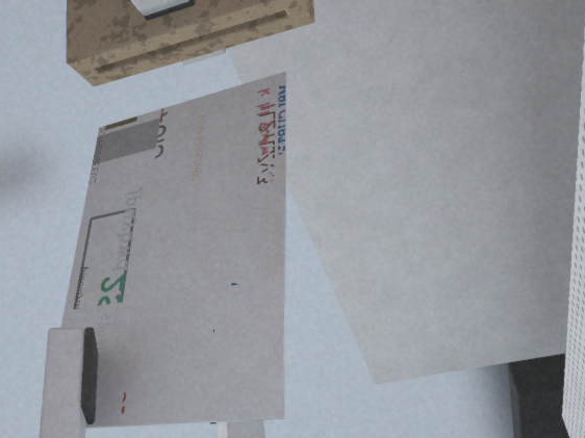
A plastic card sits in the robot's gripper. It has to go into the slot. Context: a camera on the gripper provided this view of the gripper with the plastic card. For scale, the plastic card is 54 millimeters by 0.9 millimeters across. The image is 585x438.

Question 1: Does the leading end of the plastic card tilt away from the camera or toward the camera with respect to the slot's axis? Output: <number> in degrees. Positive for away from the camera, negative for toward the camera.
16
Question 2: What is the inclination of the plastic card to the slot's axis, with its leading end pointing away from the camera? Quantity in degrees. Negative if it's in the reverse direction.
16
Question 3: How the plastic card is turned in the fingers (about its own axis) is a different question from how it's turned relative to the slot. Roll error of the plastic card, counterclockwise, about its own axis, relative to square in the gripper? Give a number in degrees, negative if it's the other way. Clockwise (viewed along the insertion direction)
30
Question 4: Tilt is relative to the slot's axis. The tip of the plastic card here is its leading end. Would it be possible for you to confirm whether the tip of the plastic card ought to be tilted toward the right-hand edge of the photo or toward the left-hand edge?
It ought to be tilted toward the left-hand edge.
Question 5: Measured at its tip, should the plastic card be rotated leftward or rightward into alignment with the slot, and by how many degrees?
Leftward, 6°
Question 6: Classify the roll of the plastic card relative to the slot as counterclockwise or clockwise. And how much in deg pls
2° counterclockwise
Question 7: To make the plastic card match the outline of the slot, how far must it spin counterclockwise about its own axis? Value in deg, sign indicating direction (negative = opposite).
-2
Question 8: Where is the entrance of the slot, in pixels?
[185, 44]
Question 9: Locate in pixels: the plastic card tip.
[186, 102]
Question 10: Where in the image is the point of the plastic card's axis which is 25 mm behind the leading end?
[178, 178]
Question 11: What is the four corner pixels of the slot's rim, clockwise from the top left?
[94, 69], [285, 11], [287, 16], [99, 73]
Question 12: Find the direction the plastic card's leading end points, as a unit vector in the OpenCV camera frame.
[0.07, -0.90, 0.43]
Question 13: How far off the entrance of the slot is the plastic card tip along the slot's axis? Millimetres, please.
16.5 mm
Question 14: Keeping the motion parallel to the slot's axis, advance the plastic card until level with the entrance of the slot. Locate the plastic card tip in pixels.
[184, 44]
